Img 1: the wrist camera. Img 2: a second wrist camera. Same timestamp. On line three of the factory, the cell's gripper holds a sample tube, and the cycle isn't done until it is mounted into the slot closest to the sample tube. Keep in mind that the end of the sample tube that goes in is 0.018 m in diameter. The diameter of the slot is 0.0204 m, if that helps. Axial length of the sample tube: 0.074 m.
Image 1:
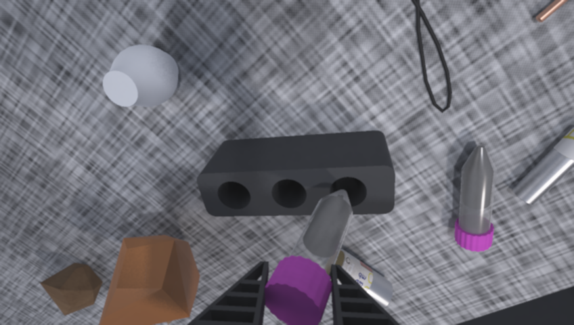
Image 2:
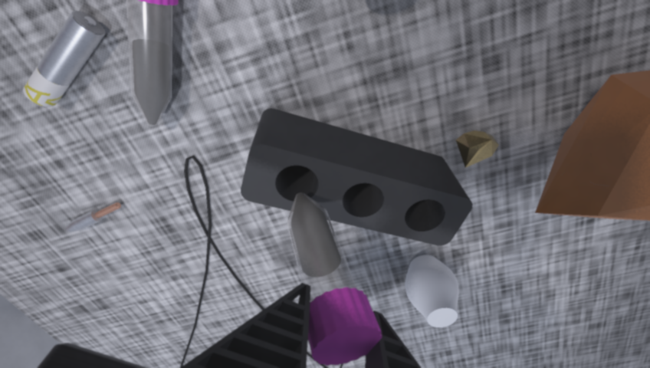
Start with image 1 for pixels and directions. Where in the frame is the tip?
(342, 193)

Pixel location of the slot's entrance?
(348, 192)

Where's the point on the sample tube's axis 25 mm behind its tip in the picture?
(329, 221)

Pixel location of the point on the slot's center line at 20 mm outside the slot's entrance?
(348, 215)

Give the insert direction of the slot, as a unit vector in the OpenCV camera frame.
[0.15, -0.50, 0.85]

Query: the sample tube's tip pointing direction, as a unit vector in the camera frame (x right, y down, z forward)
[0.39, -0.47, 0.79]

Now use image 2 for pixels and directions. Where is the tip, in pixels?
(300, 196)

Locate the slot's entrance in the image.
(296, 184)

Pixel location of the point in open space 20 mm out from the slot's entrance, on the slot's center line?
(294, 209)

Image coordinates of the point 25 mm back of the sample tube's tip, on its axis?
(312, 234)

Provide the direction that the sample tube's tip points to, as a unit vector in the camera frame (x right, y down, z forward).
[-0.25, -0.60, 0.76]

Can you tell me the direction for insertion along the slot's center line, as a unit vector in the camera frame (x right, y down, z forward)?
[-0.02, -0.53, 0.84]

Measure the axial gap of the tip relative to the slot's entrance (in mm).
4.7

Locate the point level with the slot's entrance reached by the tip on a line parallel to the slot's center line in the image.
(300, 190)

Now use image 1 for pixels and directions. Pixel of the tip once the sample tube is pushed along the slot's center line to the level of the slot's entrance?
(342, 188)

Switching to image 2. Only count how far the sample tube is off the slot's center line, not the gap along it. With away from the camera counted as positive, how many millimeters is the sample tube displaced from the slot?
3.5 mm

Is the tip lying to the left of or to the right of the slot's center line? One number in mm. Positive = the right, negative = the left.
2.0

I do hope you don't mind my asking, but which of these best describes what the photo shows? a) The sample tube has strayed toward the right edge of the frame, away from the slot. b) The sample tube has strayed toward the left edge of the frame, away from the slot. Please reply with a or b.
a

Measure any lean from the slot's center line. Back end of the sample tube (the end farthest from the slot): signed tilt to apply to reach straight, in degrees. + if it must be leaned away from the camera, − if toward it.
-5°

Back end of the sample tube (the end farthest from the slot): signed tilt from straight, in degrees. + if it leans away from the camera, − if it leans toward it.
5°

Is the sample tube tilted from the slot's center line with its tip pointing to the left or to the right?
Left

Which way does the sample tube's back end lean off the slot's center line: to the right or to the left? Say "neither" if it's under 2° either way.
Right

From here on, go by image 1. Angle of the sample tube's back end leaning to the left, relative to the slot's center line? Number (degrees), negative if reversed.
14

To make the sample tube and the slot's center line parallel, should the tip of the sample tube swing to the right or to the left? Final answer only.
Left

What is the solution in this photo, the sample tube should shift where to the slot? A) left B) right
B
